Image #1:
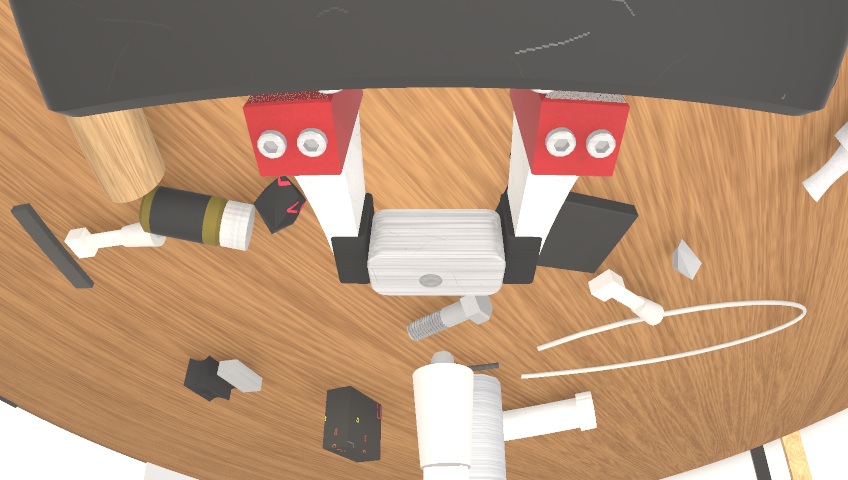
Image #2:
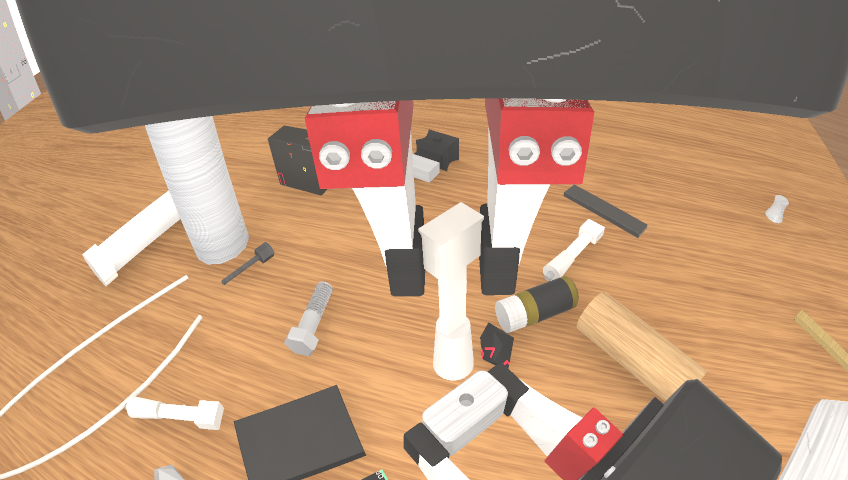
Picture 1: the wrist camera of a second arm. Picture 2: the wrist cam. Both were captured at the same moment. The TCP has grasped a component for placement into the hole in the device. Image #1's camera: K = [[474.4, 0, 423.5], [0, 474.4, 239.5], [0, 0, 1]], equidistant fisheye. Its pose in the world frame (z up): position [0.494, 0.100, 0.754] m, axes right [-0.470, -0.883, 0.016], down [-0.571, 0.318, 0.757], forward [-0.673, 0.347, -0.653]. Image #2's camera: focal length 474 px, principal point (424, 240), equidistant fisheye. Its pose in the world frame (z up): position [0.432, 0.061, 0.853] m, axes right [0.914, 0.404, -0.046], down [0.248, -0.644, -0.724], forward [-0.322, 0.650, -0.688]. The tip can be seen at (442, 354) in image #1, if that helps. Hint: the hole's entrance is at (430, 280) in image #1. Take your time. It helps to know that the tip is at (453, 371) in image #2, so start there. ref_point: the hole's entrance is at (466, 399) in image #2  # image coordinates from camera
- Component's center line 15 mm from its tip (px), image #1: (444, 412)
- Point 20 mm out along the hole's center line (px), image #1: (429, 350)
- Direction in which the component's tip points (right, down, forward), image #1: [-0.01, -0.77, 0.64]
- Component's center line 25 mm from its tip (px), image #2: (453, 330)
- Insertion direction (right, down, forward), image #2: [0.02, 0.74, 0.67]
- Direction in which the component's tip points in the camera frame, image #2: [0.05, 0.74, 0.67]
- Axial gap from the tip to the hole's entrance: 0.0186 m
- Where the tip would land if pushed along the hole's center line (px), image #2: (452, 395)
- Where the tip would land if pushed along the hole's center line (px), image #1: (442, 292)
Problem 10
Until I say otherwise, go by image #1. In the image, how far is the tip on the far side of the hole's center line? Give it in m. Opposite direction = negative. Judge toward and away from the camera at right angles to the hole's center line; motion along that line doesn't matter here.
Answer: 0.0052
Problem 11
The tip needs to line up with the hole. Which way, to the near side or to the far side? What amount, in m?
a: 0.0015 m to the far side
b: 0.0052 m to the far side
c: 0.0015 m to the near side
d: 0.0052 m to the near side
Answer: d
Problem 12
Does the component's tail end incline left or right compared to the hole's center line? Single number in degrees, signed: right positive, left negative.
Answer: 1
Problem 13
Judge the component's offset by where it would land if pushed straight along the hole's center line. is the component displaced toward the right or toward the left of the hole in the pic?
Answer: toward the right
